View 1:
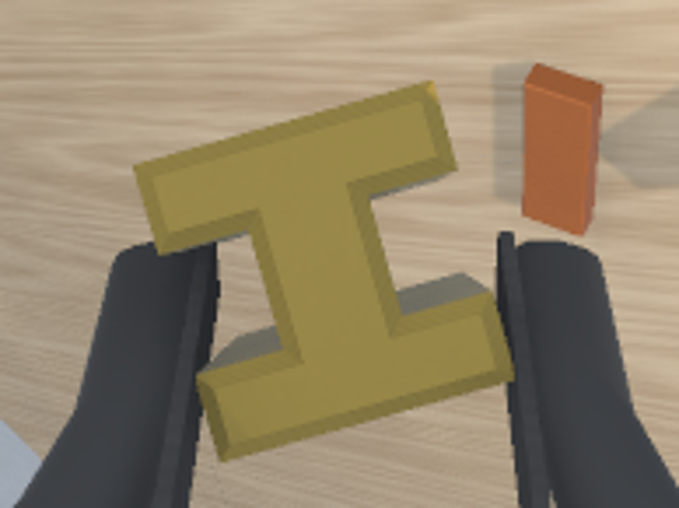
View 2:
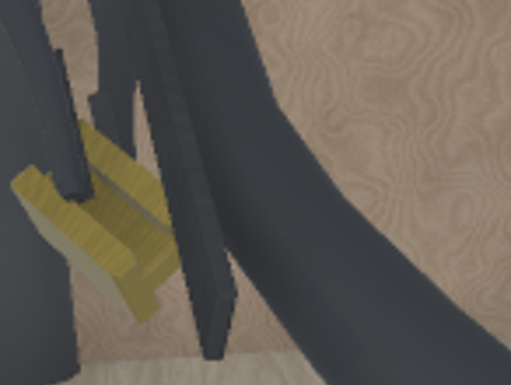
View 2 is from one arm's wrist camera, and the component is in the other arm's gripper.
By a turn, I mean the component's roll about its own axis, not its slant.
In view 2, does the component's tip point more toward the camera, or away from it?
Toward
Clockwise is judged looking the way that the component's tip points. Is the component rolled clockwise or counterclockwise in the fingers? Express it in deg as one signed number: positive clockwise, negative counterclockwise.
-16
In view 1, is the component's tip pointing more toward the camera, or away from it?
Away
